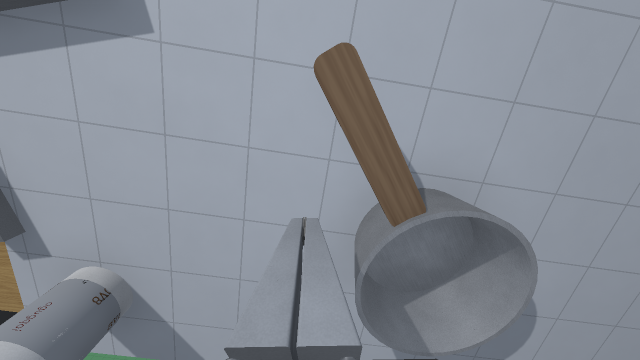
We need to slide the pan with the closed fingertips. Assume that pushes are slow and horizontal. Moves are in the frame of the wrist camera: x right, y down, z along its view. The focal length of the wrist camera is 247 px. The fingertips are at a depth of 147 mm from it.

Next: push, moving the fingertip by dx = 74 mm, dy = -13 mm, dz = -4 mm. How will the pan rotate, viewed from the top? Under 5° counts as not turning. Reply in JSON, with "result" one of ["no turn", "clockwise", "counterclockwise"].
{"result": "clockwise"}

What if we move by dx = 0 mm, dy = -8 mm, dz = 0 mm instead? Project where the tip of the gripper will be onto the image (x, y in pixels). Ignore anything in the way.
(305, 207)

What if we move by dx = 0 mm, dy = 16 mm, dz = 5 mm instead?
(305, 247)

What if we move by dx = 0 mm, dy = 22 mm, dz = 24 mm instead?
(307, 247)

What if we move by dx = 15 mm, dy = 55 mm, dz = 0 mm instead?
(330, 314)
